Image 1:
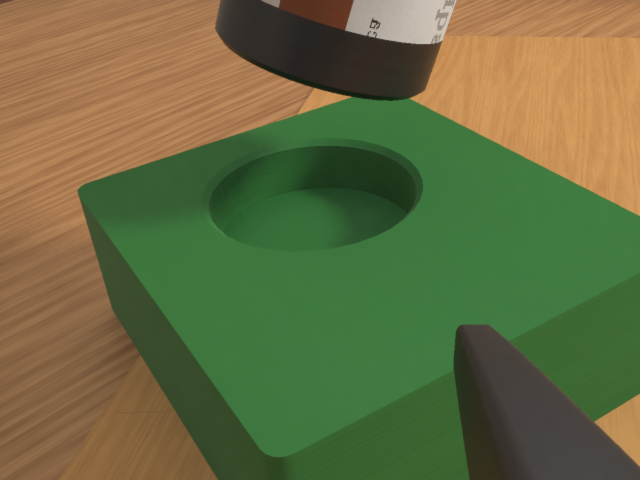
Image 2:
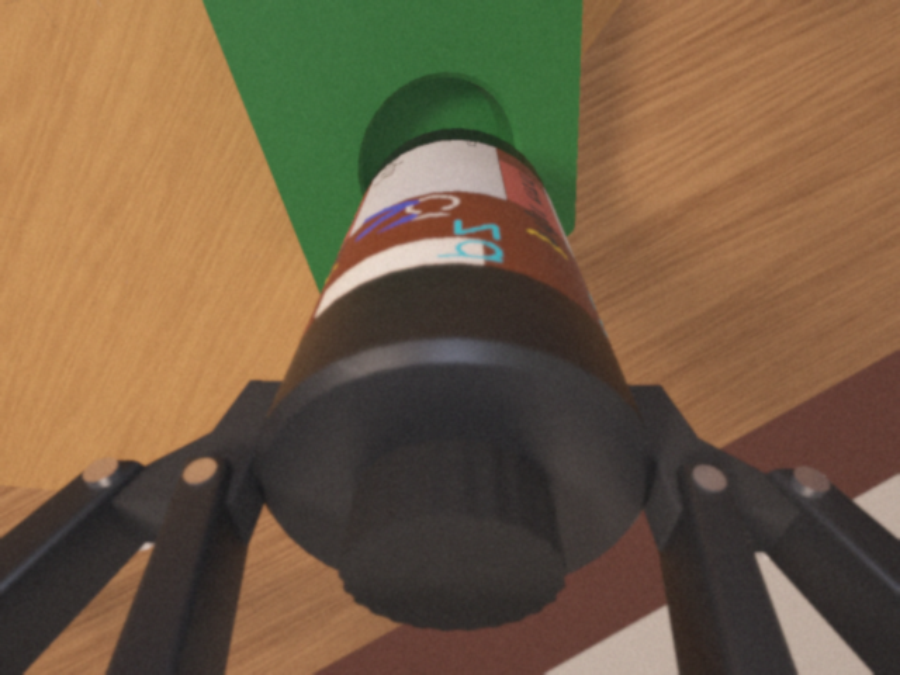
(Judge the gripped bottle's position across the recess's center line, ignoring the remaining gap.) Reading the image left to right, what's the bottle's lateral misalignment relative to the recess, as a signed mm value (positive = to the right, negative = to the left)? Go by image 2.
-8.7 mm
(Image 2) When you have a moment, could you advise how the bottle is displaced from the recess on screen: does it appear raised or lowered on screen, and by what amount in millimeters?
Lowered, 5.7 mm
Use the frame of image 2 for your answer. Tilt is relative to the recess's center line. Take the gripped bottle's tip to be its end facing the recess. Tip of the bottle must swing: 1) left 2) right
1
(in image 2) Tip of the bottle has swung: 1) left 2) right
2
